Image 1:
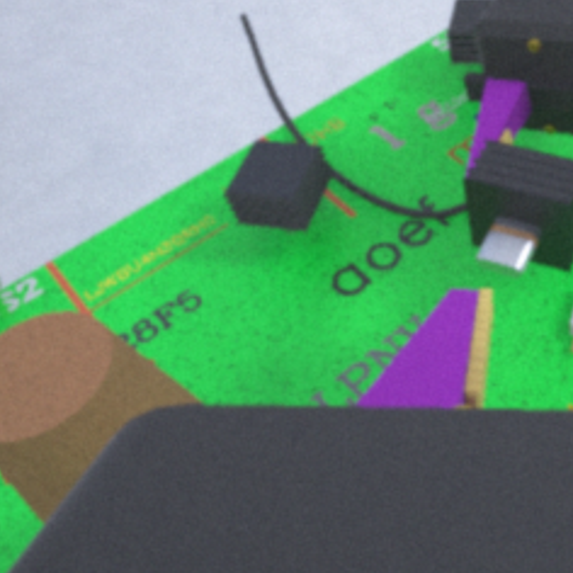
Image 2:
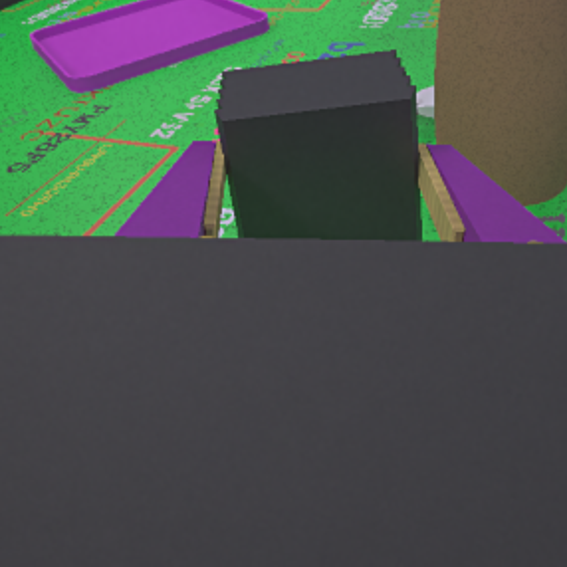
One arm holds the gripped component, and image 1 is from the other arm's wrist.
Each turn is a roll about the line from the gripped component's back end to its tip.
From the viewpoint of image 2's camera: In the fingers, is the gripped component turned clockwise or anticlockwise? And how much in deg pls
anticlockwise, 8°
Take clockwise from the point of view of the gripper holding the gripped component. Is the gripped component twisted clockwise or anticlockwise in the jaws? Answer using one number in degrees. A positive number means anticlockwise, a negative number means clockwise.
8
